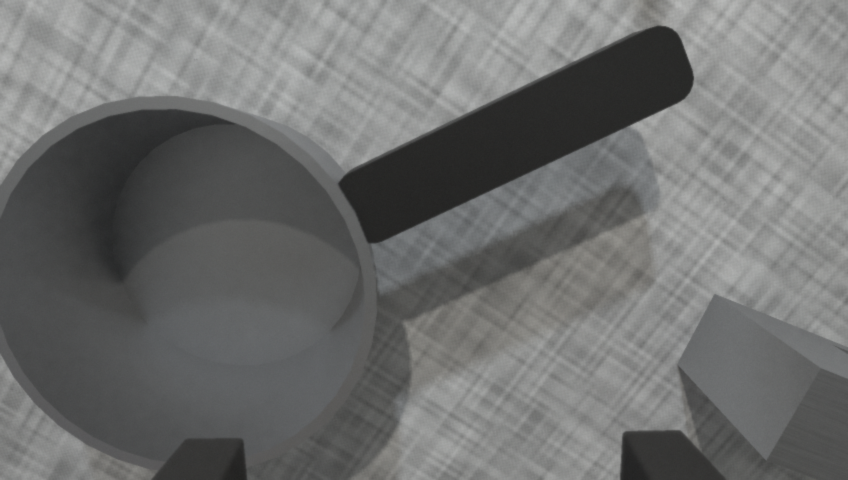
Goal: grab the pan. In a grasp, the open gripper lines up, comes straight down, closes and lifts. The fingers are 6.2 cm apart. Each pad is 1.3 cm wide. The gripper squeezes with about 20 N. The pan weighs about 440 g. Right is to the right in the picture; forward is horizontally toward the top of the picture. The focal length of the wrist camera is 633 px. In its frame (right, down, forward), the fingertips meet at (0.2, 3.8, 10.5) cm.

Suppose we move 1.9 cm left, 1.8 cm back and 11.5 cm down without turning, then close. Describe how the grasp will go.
It swings in the fingers, since they grip too far from its center of mass.
